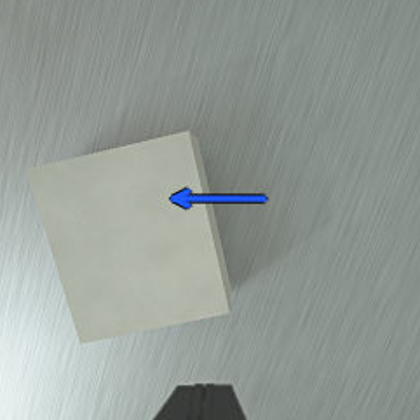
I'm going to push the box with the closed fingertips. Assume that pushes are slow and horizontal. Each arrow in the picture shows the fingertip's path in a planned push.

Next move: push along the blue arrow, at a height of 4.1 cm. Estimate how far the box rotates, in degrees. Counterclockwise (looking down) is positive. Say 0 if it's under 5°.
12
